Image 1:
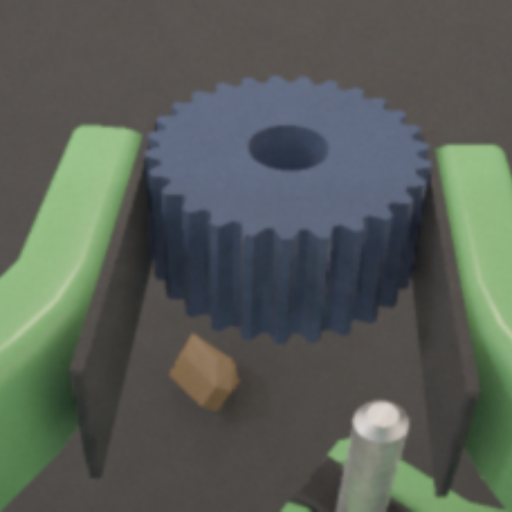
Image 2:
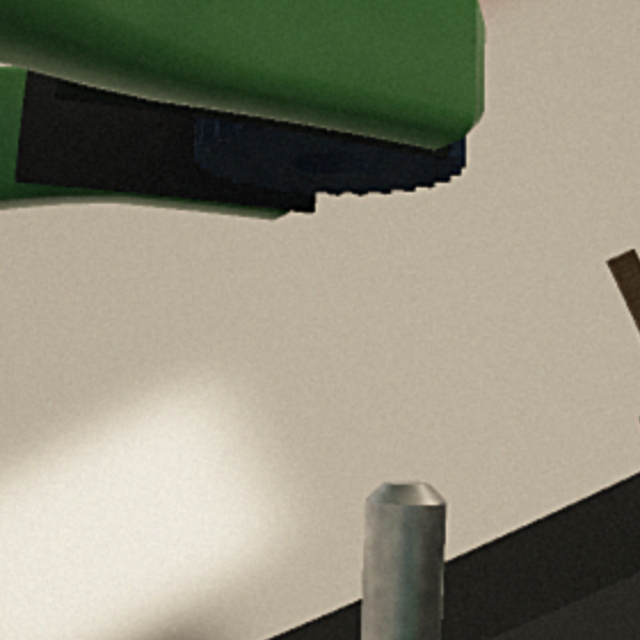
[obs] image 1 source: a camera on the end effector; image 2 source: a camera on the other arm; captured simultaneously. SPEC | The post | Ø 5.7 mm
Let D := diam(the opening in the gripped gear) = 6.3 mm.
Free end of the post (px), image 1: (383,414)
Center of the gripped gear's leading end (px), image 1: (282,249)
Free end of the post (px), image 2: (406,482)
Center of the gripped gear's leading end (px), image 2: (329,164)
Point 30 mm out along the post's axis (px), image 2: (421,63)
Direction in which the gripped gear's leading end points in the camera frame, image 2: [-0.03, 1.00, 0.04]
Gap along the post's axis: 24.6 mm
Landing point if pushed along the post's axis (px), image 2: (317,469)
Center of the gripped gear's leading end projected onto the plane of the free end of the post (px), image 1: (269,421)

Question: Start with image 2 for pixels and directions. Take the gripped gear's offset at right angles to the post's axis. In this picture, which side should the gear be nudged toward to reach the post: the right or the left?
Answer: It should be nudged toward the right.

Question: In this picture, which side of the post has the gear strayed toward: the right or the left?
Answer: It has strayed toward the left.

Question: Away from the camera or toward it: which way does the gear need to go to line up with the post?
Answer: toward

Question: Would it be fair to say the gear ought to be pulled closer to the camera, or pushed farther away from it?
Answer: pulled

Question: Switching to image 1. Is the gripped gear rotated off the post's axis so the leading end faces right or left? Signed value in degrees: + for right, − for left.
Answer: 1

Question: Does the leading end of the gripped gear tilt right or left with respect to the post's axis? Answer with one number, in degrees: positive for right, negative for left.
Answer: 1
